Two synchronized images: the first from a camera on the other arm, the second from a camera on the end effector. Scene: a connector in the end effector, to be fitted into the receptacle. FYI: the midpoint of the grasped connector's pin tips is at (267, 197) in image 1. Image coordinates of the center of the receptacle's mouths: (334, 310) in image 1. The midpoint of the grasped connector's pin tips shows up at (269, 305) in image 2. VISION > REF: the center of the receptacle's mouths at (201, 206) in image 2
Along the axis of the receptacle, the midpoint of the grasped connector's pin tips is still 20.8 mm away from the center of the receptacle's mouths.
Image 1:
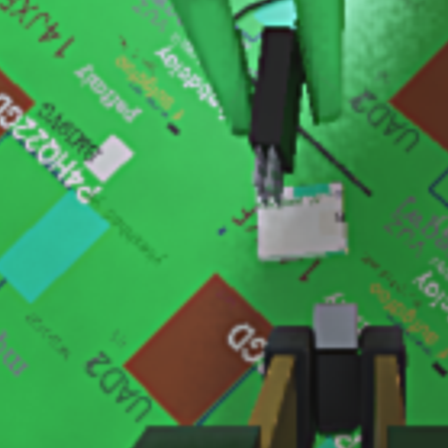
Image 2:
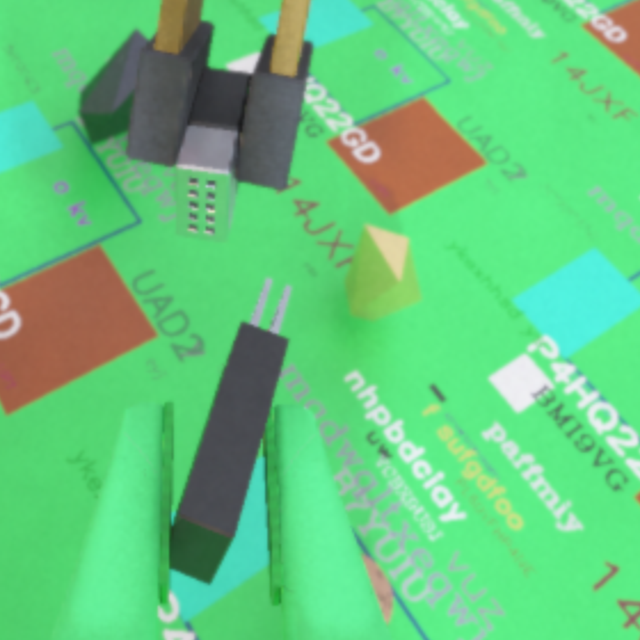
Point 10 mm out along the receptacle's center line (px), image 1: (332, 260)
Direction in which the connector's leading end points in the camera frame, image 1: [-0.09, 0.98, -0.19]
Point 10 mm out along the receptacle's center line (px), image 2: (189, 258)
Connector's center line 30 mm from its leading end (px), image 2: (199, 536)
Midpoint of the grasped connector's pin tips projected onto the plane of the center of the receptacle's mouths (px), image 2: (287, 187)
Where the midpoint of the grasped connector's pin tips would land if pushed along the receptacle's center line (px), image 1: (268, 304)

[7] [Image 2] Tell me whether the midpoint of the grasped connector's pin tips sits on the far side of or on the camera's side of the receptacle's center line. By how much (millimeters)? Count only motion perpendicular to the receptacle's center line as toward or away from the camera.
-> Camera's side, 7.7 mm

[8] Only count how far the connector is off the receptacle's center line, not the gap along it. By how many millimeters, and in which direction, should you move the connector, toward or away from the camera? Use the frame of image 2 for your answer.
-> 7.7 mm away from the camera

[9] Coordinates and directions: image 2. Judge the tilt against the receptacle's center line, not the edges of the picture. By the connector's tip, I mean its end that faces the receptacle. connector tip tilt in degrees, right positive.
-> 6.9

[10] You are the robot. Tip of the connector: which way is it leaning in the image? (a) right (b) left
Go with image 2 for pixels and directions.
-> a

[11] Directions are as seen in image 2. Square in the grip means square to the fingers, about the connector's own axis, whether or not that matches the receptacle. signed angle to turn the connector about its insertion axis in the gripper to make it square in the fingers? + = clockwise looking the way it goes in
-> -9.7°

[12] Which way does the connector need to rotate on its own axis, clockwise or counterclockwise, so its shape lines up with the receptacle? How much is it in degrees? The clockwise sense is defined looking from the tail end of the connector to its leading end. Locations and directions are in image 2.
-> Counterclockwise, 10.2 degrees

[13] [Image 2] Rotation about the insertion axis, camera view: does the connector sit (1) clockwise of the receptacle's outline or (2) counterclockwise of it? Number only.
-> 1

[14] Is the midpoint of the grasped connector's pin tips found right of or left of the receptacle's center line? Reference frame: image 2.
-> Right

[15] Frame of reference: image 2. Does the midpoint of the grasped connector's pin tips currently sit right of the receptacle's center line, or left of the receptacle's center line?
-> Right

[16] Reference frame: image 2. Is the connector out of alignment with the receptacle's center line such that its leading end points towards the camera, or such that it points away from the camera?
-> Towards

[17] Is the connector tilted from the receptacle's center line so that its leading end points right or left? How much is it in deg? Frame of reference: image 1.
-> Left, 7.1 degrees

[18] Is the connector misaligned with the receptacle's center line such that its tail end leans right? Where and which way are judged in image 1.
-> Yes
